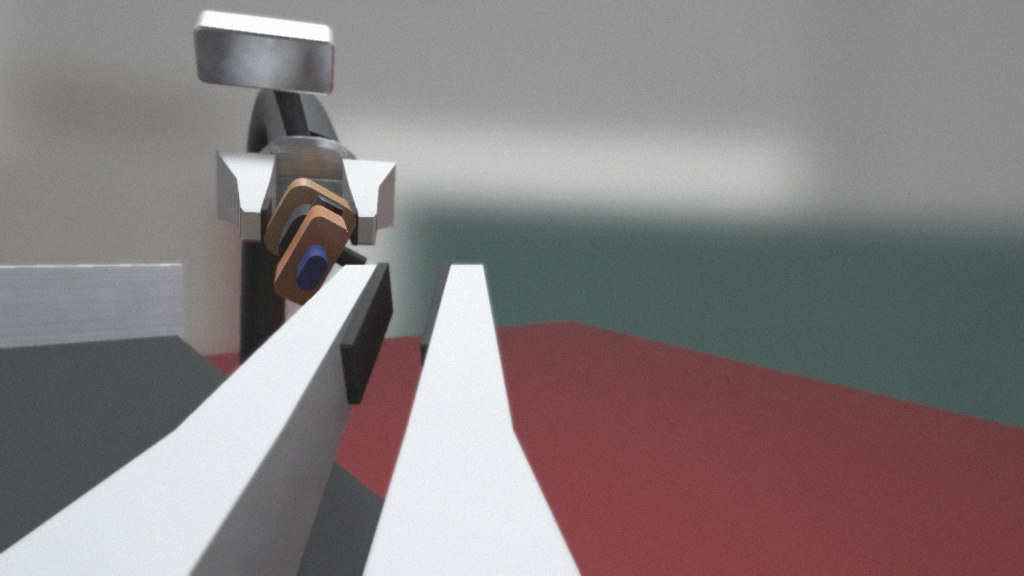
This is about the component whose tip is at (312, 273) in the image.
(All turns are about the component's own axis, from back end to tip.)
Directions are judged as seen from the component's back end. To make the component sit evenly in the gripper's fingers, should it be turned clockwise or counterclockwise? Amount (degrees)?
Clockwise, 28°
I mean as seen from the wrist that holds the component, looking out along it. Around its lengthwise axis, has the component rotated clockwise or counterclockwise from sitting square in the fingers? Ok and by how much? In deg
Counterclockwise, 28°
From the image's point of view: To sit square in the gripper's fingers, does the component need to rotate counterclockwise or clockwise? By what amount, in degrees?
Counterclockwise, 28°
